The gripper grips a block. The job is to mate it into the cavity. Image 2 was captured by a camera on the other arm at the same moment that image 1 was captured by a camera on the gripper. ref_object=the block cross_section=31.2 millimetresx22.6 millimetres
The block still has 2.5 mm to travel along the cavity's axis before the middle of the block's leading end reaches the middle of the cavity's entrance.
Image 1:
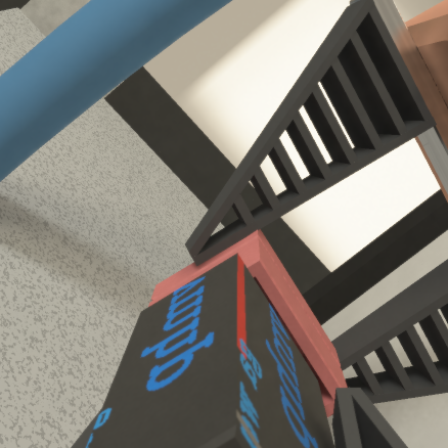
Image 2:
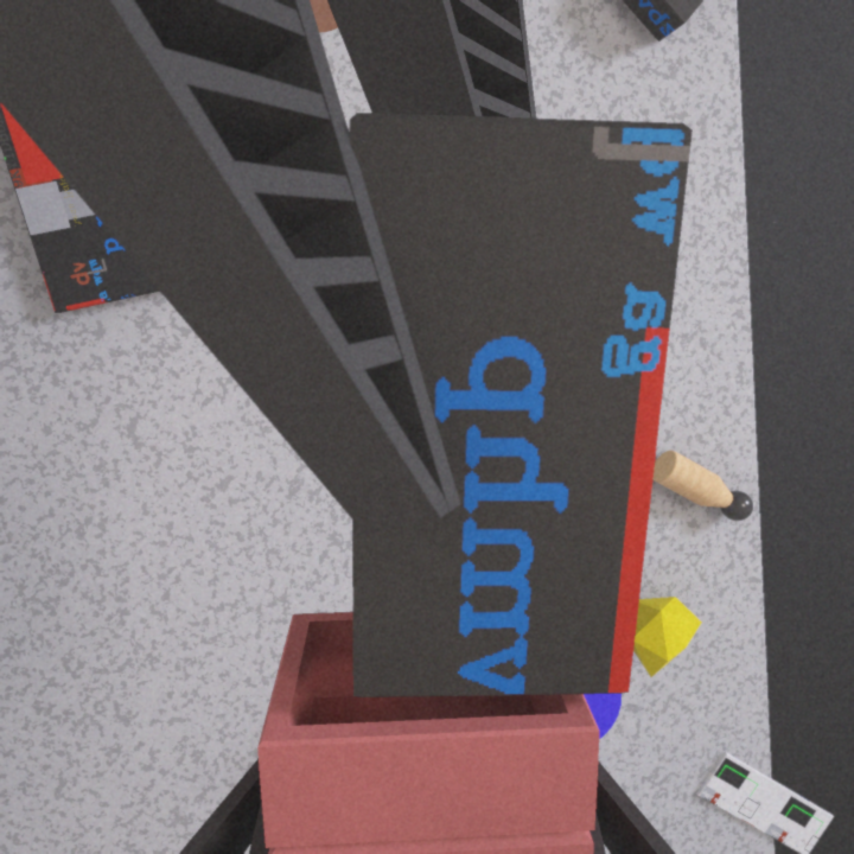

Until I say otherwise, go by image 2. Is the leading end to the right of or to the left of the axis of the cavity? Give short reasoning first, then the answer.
Leading end at (479, 643), cavity at (424, 662)
Gap along the axis ≈ 2.5 mm
Pushed straight in, it lands at (479, 661)
Its miss has a component of 55.7 px to the right
Scale that way ≈ 7.77 px/mm
Offset = 55.7 / 7.77 = 7.2 mm
Answer: Right
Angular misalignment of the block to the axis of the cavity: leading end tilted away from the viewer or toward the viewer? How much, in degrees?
Away, 1 deg
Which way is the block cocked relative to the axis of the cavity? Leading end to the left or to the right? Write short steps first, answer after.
Leading end at (479, 643)
50 mm back along its center line: (499, 238)
If it were straight, that would be at (482, 238)
The difference has a component of 16.1 px to the right
At about 9.11 px/mm, that's 16.1 / 9.11 = 1.8 mm
Its back end leans asin(1.8 / 50) = 2° that way, so its leading end points to the left
Answer: Left
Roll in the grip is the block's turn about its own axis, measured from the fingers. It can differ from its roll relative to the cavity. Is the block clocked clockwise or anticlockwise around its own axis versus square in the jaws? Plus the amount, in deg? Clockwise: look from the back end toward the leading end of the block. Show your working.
Across its leading end, its midline runs from (362, 644) to (594, 642)
Square in the fingers, that would run from (380, 612) to (594, 678)
So it's rolled about 31° anticlockwise
Answer: Anticlockwise, 31 deg
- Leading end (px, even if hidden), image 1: (230, 345)
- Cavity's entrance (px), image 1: (247, 367)
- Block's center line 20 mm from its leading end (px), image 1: (228, 397)
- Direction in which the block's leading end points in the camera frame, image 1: [-0.03, -0.06, 1.00]
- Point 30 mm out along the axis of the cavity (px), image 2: (420, 436)
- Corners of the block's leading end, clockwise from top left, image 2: (365, 602), (574, 600), (620, 693), (359, 697)
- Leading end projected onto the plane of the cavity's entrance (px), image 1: (230, 339)
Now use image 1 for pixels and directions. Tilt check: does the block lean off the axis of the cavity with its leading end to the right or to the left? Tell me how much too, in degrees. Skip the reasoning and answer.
0 deg
